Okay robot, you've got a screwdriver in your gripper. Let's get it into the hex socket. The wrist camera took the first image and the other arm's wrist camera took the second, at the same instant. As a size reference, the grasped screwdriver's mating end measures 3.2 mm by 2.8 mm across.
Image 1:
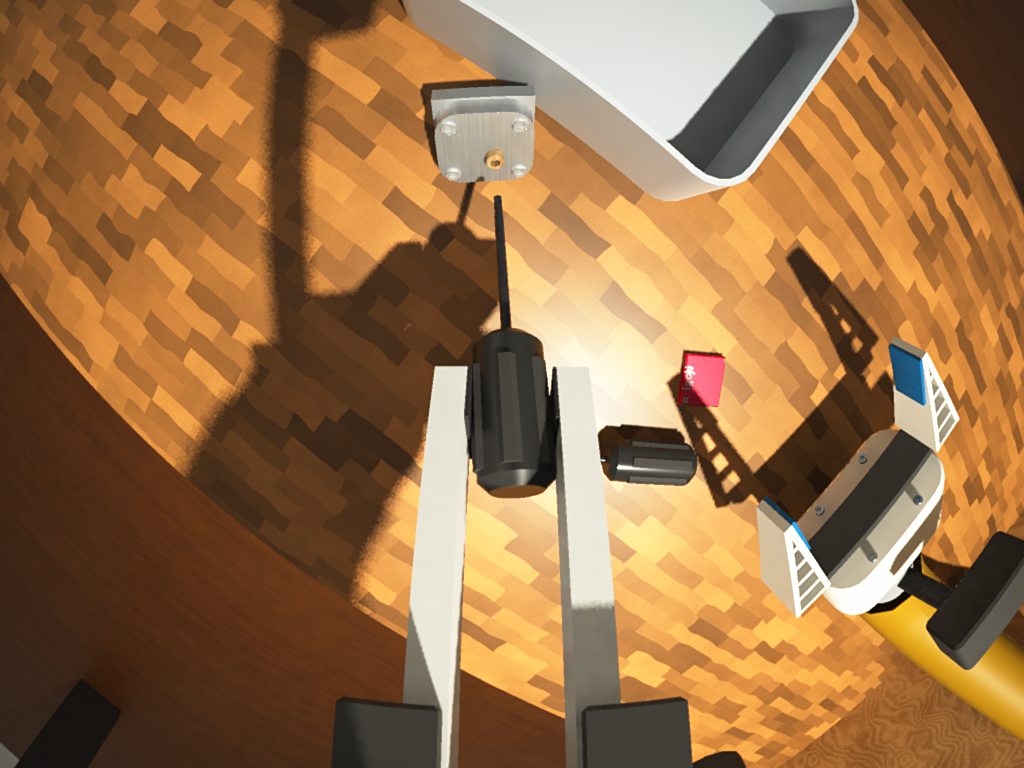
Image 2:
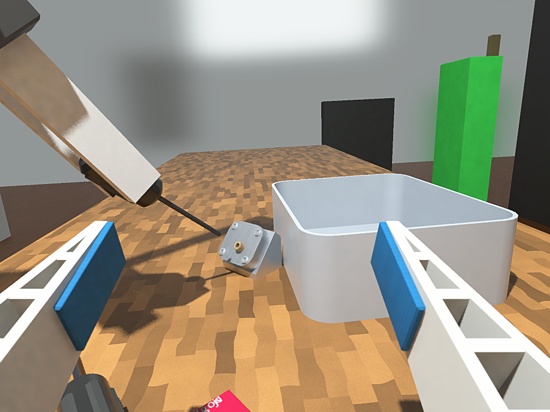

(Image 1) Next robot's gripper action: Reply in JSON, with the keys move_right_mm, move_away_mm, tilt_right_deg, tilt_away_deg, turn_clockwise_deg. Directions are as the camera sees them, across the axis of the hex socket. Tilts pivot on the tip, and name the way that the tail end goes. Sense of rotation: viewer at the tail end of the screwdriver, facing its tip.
{"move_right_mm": 0.0, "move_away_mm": 0.0, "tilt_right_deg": 0, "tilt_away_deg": 0, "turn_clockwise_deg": 0}
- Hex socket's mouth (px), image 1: (495, 163)
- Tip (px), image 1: (497, 197)
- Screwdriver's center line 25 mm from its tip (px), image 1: (500, 248)
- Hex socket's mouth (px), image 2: (237, 245)
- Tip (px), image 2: (219, 234)
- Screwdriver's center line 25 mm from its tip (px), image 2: (195, 219)
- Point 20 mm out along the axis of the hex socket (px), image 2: (220, 234)
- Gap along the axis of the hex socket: 20.4 mm
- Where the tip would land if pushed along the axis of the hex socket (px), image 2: (237, 245)
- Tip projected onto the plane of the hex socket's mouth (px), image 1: (495, 163)
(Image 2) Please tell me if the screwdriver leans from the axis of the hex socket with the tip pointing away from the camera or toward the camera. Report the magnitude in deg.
0°
